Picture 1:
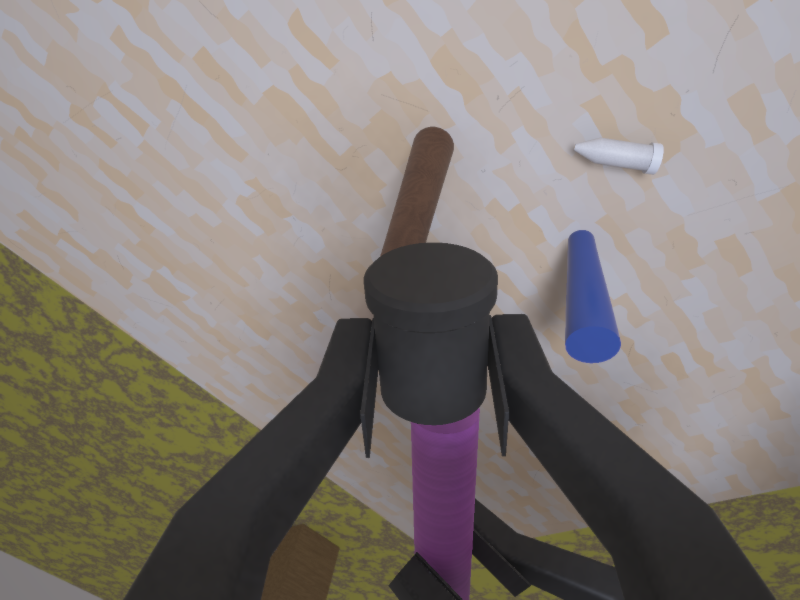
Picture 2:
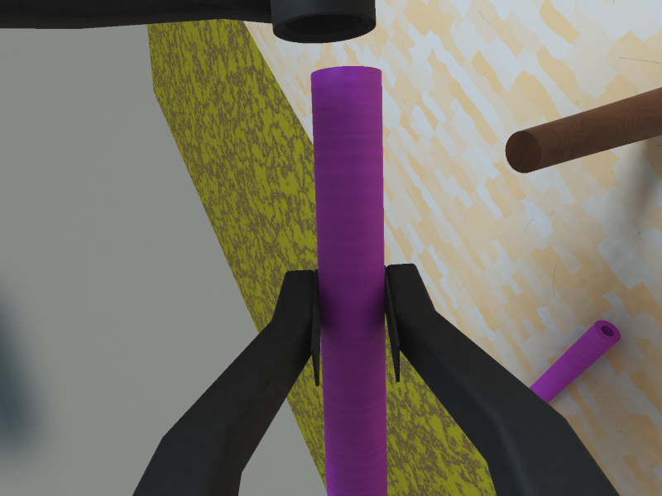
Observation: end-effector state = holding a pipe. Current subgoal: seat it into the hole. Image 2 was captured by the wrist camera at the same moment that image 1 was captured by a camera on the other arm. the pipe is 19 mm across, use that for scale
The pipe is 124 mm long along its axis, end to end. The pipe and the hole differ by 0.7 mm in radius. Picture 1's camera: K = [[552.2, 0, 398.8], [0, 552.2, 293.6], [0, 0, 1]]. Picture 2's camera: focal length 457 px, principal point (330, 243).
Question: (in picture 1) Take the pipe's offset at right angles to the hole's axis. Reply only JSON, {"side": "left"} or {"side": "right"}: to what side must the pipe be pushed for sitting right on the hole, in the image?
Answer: {"side": "left"}
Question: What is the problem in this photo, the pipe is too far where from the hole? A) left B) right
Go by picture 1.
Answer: B
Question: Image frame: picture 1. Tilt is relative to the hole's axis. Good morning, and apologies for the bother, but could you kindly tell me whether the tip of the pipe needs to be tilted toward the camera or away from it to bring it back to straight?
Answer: Toward
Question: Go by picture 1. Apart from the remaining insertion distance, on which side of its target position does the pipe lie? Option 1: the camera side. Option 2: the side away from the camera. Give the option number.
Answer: 2
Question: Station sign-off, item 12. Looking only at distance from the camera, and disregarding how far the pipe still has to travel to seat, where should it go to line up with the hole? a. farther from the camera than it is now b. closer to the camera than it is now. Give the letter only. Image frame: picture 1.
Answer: b
